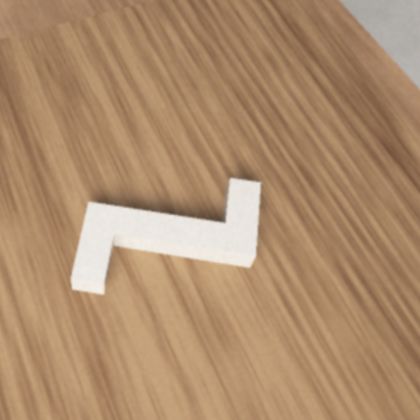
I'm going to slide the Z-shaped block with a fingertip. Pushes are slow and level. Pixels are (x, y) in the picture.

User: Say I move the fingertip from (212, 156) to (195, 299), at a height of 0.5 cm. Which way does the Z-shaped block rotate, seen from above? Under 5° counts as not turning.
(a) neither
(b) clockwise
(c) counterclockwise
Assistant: b
